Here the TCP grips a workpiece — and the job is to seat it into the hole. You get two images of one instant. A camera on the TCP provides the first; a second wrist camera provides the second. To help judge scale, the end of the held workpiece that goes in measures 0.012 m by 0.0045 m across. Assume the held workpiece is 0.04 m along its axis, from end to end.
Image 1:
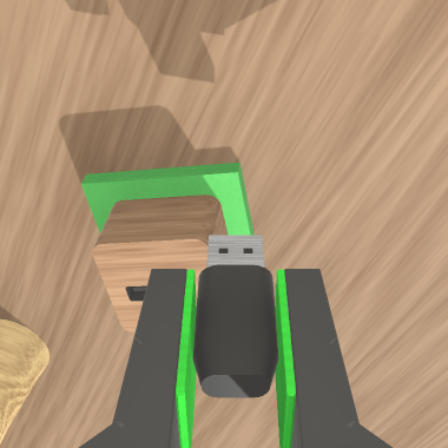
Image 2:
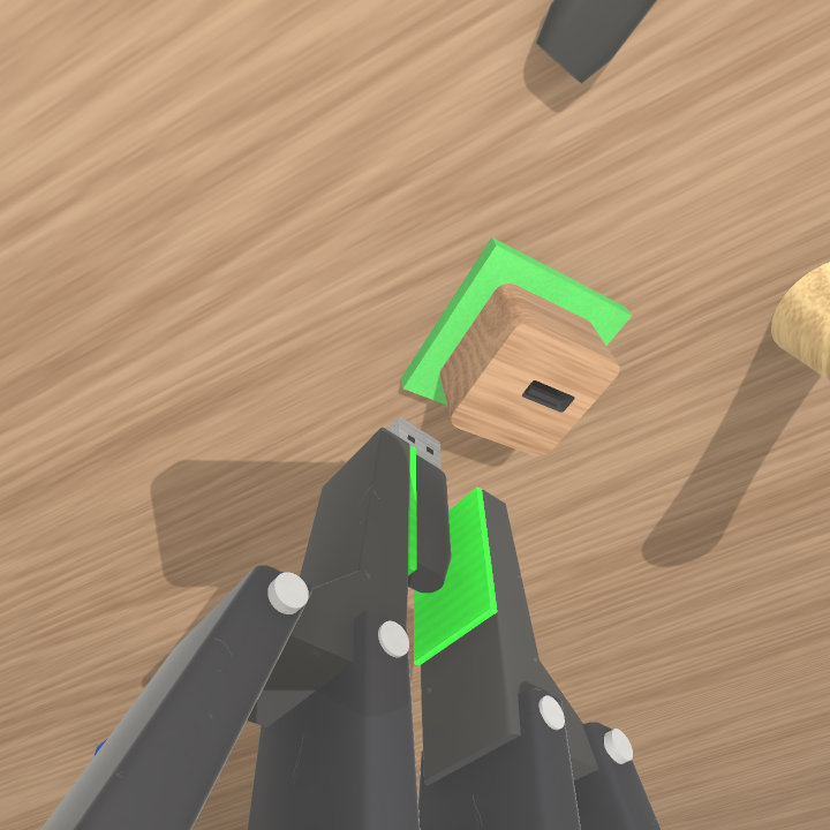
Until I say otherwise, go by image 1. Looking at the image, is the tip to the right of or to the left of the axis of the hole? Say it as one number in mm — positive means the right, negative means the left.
16.4

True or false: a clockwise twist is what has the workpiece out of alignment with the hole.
True

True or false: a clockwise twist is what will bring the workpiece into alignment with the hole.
False

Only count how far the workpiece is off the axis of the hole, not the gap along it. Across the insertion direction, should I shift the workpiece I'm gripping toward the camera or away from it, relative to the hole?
I should shift it away from the camera.

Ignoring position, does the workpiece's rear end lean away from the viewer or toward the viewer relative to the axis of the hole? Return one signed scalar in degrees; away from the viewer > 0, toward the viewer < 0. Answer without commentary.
-3.7

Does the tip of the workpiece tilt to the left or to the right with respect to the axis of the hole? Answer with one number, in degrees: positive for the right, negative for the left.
-6.6

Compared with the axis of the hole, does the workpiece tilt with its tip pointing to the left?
yes
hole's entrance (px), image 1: [150, 293]
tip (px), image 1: [235, 242]
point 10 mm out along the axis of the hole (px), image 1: [141, 322]
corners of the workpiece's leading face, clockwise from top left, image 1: [208, 234], [262, 234], [262, 250], [209, 250]
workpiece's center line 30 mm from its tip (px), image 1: [235, 343]
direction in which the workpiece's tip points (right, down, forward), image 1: [0.00, -0.60, 0.80]
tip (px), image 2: [414, 434]
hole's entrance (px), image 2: [548, 396]
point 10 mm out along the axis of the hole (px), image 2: [561, 424]
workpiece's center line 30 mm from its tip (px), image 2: [414, 533]
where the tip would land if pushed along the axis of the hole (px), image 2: [411, 420]
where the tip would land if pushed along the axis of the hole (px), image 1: [238, 228]
